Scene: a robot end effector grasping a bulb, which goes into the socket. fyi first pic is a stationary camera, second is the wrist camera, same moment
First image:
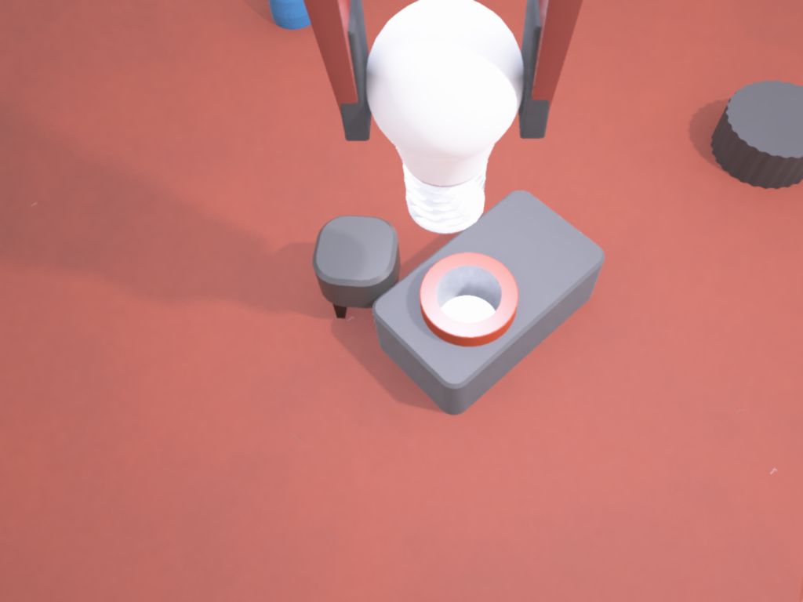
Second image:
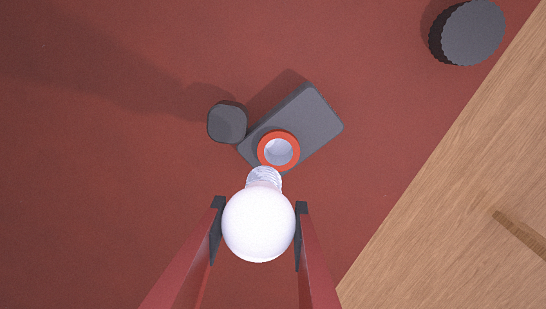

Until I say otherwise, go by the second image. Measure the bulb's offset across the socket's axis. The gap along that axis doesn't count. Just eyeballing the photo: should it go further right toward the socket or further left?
It should go further right.
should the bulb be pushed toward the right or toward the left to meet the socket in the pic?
toward the right
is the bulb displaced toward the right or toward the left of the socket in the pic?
toward the left
